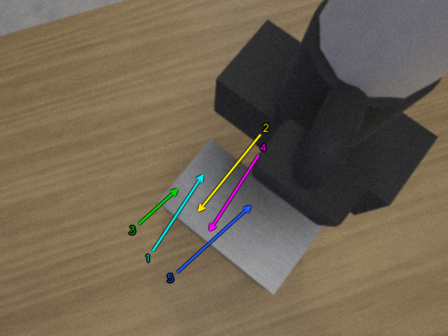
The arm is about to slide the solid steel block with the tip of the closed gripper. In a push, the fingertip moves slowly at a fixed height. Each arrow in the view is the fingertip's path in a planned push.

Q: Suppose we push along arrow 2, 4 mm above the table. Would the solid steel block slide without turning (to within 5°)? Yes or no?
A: No
